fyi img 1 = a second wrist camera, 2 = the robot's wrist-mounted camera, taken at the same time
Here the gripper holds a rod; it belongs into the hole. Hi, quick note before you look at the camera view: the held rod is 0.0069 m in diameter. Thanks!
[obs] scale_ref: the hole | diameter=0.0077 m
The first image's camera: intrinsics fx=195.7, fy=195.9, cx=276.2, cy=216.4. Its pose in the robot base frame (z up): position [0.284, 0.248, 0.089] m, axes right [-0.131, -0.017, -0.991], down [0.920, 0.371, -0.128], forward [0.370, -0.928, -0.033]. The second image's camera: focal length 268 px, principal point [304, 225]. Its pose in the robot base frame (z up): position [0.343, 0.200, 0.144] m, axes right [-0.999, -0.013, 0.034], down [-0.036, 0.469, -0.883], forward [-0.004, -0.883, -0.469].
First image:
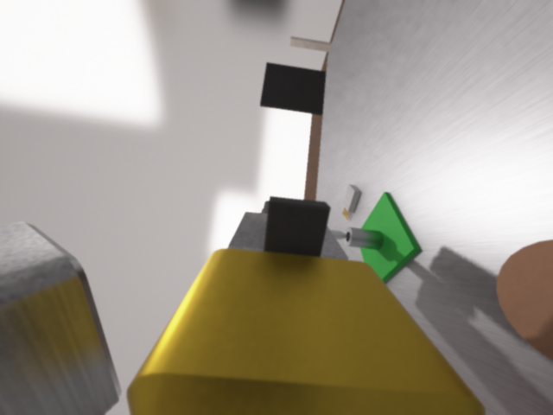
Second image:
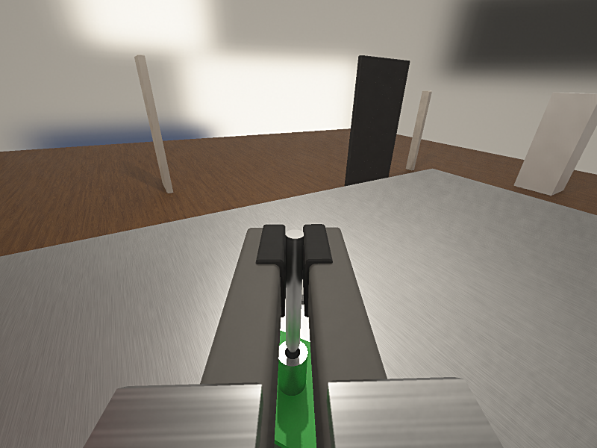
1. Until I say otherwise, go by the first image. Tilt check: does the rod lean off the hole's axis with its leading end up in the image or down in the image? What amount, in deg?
0 degrees
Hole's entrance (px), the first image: [347, 236]
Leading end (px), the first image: [345, 236]
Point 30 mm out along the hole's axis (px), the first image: [309, 231]
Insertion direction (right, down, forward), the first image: [0.99, 0.13, 0.03]
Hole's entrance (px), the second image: [292, 352]
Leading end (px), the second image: [292, 348]
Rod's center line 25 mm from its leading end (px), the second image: [293, 311]
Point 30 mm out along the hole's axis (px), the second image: [293, 306]
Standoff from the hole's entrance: 2.2 mm
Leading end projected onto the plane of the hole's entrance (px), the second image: [292, 351]
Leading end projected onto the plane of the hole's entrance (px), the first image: [347, 236]

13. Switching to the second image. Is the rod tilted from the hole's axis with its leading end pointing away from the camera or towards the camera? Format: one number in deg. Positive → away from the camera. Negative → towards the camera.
0
